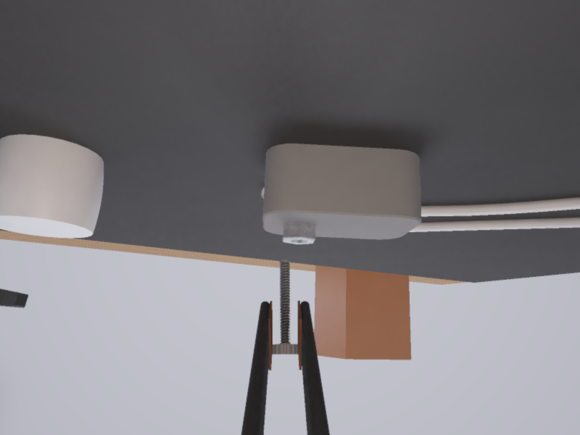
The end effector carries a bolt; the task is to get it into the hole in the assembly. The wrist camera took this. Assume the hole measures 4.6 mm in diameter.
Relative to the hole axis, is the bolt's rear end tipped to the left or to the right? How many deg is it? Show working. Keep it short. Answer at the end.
Tip at [284, 261]
30 mm back along its center line: [285, 346]
If it were straight, that would be at [281, 346]
The difference has a component of 3.8 px to the right
At about 2.88 px/mm, that's 3.8 / 2.88 = 1.3 mm
Its rear end leans asin(1.3 / 30) = 2° that way, so its tip points to the left
Answer: right, 2°

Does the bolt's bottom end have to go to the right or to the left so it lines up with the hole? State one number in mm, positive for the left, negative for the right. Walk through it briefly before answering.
Tip at [284, 261], hole at [298, 241]
Gap along the axis ≈ 7.6 mm
Pushed straight in, it lands at [285, 240]
Its miss has a component of 13.1 px to the left
Scale that way ≈ 2.7 px/mm
Offset = 13.1 / 2.7 = 4.9 mm
Answer: -4.9

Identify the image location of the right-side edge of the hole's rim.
[304, 241]

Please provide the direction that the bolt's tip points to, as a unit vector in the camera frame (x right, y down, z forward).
[-0.01, -0.95, 0.31]

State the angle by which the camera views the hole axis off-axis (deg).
79°
